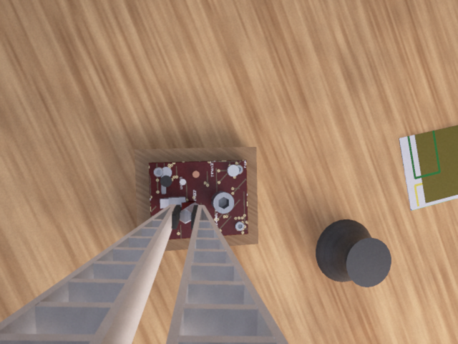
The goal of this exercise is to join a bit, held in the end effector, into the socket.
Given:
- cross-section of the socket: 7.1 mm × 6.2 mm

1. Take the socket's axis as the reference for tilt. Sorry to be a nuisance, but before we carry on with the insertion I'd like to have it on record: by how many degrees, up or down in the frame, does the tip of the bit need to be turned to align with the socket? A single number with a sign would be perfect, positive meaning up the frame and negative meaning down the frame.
+3°
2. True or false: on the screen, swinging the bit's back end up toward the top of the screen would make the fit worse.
True
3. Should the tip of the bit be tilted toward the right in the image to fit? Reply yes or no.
no
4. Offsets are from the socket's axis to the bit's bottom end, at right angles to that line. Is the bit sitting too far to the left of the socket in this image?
Yes
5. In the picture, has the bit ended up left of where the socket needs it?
Yes
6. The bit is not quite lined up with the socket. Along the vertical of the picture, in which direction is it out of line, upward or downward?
Downward
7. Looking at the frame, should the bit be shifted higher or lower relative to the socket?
Higher
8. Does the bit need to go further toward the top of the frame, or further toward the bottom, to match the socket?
Further toward the top
